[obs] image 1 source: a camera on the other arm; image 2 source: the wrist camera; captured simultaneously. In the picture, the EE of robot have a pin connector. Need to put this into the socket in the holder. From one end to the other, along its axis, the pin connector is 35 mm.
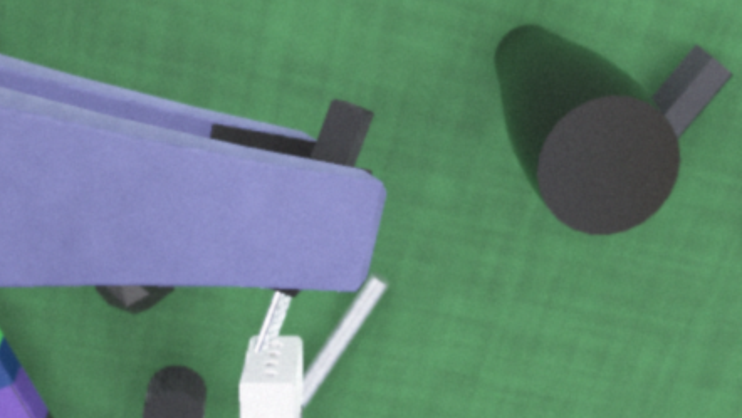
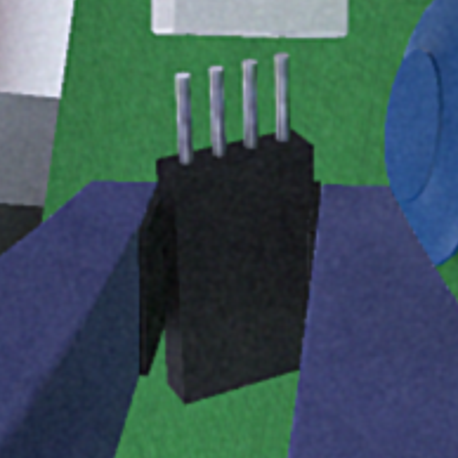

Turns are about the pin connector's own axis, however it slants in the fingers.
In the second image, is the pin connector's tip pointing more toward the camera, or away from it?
Toward
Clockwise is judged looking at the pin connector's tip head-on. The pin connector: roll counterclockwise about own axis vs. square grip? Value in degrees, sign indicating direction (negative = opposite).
30
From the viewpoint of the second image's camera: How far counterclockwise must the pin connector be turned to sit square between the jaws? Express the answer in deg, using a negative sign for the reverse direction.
-30
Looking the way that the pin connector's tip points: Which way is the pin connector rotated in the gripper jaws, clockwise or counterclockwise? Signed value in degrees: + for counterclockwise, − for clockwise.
-30
